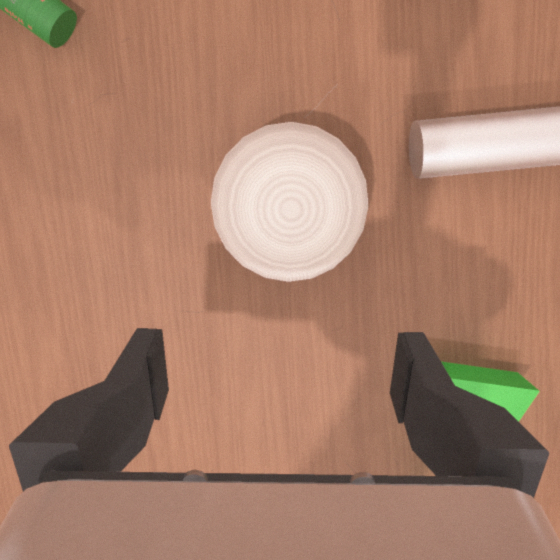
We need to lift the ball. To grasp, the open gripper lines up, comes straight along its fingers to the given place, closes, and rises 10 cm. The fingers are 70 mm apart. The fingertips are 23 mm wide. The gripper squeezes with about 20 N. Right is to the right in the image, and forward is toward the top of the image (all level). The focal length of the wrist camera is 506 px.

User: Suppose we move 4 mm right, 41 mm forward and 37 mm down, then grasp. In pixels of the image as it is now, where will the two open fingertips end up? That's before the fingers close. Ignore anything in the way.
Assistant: (194, 216) and (387, 219)

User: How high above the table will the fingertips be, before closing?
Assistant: 34 mm

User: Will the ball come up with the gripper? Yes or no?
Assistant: Yes
